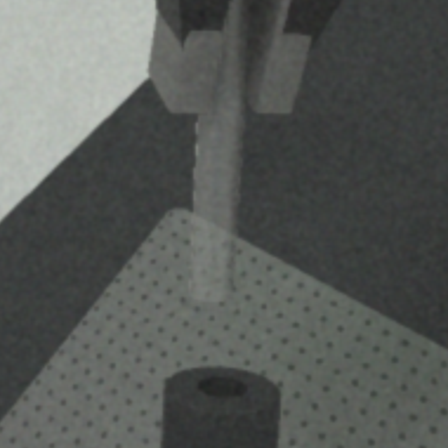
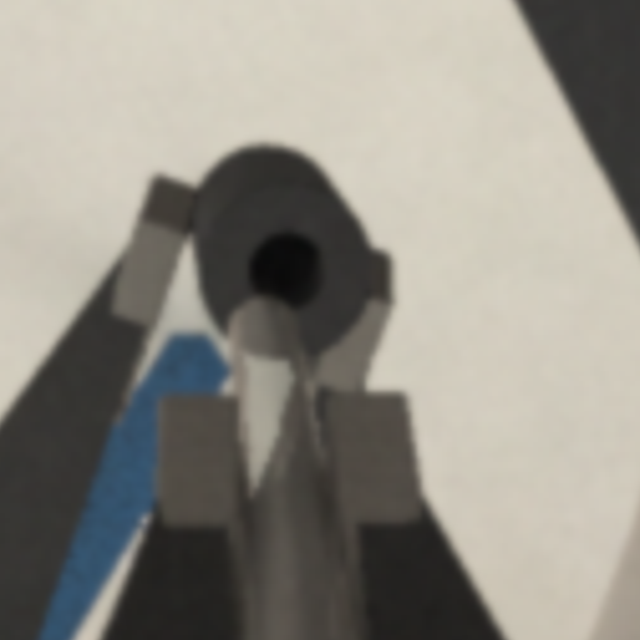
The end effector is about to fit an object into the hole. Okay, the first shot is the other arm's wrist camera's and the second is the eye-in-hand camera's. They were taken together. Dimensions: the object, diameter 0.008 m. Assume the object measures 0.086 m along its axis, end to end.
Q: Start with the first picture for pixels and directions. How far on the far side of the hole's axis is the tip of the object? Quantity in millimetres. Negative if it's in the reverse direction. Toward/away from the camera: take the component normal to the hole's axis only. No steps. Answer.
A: -4.0
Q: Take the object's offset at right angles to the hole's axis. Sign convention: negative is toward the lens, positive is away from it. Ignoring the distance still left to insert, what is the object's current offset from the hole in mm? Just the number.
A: -4.0
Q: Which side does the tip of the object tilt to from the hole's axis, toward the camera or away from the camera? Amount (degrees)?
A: Away, 6°
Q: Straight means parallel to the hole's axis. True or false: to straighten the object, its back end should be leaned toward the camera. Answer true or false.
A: false
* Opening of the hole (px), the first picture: (222, 387)
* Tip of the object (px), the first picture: (210, 294)
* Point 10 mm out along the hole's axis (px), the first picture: (225, 335)
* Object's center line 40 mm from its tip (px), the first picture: (223, 70)
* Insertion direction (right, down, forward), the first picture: [-0.05, 0.99, 0.11]
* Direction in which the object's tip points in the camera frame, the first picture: [-0.05, 0.98, 0.21]
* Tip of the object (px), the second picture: (263, 332)
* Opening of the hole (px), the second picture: (286, 271)
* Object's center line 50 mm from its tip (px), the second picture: (290, 555)
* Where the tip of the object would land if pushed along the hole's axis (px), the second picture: (251, 292)
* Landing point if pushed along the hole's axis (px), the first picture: (205, 394)
